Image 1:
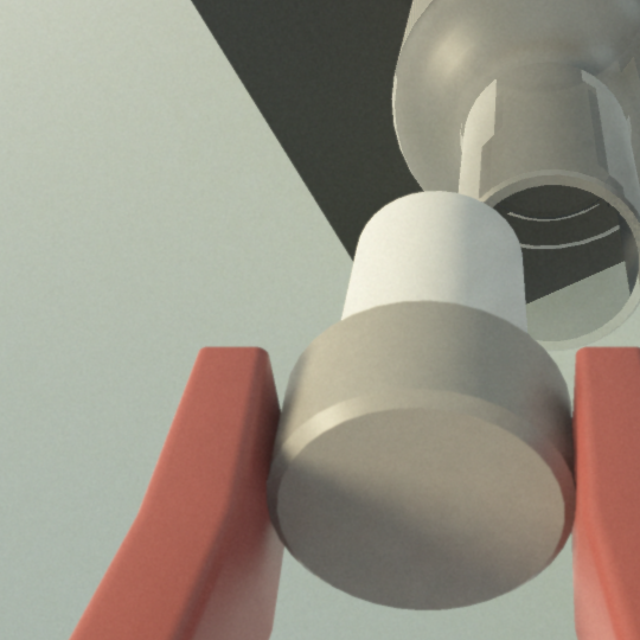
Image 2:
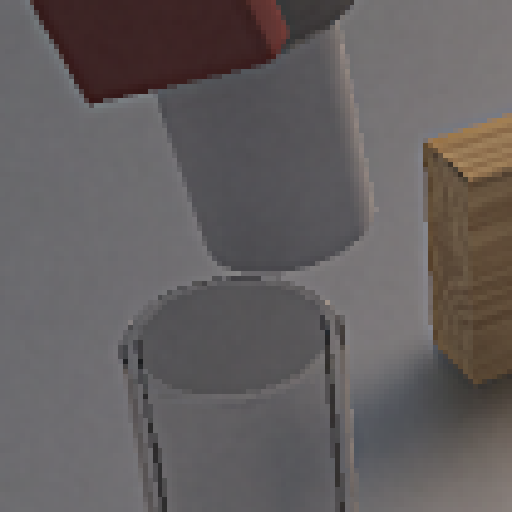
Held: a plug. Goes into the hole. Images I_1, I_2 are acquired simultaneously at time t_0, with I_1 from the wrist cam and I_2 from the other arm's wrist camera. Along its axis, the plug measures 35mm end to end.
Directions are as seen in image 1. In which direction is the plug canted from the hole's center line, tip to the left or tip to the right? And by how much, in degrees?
Left, 0.5 degrees
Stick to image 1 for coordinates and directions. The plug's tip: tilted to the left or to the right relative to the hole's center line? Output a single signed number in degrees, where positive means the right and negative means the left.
-0.5
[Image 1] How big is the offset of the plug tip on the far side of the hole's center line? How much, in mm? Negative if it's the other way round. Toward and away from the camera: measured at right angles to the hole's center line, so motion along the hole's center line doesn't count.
-3
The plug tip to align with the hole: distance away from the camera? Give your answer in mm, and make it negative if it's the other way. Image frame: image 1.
3
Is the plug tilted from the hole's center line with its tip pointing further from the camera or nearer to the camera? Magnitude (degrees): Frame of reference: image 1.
Nearer, 8.6 degrees
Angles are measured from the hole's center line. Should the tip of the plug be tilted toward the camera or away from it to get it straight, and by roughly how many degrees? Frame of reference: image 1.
Away from the camera, 8.6°
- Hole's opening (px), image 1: (552, 265)
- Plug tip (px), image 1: (439, 262)
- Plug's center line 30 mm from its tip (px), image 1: (424, 471)
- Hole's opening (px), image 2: (232, 336)
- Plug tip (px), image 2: (290, 225)
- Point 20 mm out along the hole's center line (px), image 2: (209, 147)
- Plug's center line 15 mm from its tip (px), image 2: (252, 83)
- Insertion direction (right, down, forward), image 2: [0.05, 0.74, 0.67]
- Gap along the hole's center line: 5 mm
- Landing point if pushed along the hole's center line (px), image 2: (294, 272)
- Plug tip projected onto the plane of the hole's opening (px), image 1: (442, 240)
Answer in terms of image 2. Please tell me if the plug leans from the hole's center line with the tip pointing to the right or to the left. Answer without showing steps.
Right
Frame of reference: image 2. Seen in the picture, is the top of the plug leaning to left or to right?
left
